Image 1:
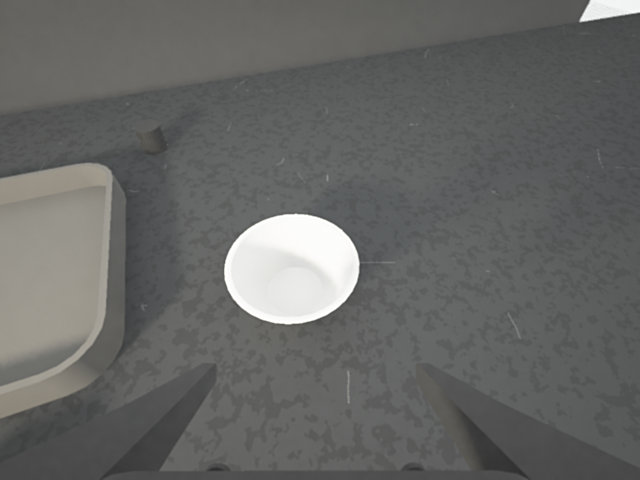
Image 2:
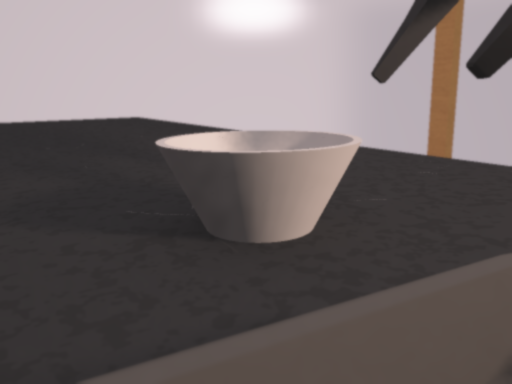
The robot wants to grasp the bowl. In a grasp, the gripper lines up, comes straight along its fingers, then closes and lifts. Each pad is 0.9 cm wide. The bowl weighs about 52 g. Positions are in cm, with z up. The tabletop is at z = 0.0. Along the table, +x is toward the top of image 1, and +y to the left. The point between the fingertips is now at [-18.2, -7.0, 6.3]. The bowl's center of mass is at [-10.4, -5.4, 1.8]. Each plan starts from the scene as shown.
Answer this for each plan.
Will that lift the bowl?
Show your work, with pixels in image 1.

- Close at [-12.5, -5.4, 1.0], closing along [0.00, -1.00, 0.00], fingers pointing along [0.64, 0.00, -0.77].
Open fingertips: [229, 311] and [357, 311]
Their height above the table: 1.0 cm
Way in: clear.
The fingers overlap it by 3.6 cm from their tips.
They meet a corner or a slope.
That's too steep for friction to hold.
Answer: No

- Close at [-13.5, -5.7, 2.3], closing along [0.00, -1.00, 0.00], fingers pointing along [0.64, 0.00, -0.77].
Open fingertips: [226, 316] and [365, 316]
Their height above the table: 2.3 cm
Way in: clear.
The fingers overlap it by 2.0 cm from their tips.
They meet a corner or a slope.
That's too steep for friction to hold.
Answer: No
